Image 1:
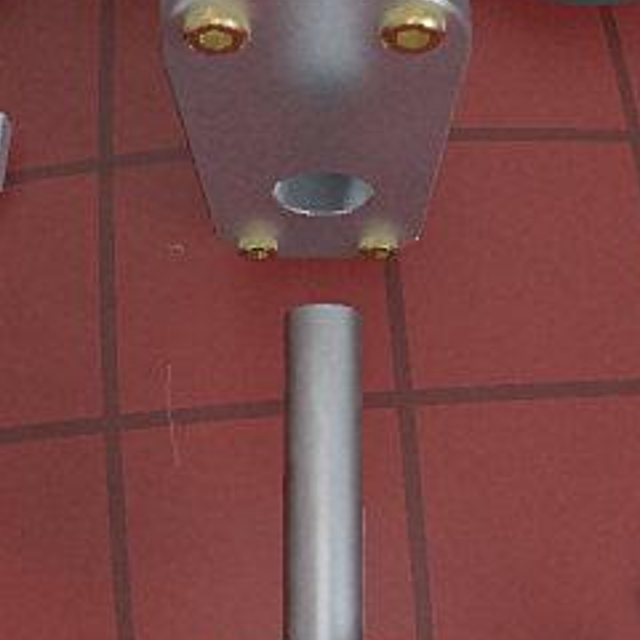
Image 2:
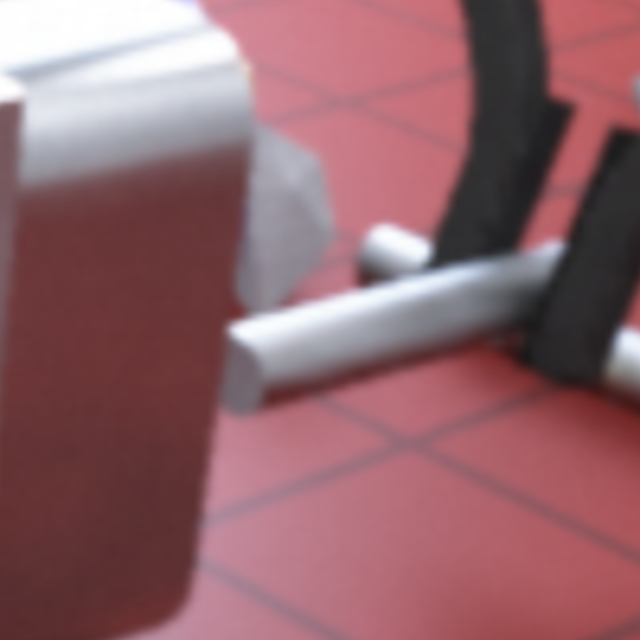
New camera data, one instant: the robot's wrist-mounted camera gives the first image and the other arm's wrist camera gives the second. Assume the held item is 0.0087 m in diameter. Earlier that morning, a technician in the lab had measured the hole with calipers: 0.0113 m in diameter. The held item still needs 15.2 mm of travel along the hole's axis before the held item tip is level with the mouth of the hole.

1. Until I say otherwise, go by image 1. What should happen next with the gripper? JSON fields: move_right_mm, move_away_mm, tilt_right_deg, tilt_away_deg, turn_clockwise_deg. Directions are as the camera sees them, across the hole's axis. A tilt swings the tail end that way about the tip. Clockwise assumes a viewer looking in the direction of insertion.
{"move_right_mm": 0.0, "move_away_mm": 0.0, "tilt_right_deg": 0, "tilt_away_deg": 0, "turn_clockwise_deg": 0}
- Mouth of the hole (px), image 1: (323, 194)
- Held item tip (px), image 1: (323, 316)
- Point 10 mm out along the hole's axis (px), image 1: (323, 273)
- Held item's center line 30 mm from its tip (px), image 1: (323, 584)
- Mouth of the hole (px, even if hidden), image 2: (115, 406)
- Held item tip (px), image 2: (233, 374)
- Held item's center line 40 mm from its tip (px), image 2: (511, 298)
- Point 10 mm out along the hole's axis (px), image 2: (193, 385)
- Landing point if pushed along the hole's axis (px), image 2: (115, 406)
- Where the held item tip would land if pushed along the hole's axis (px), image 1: (323, 194)
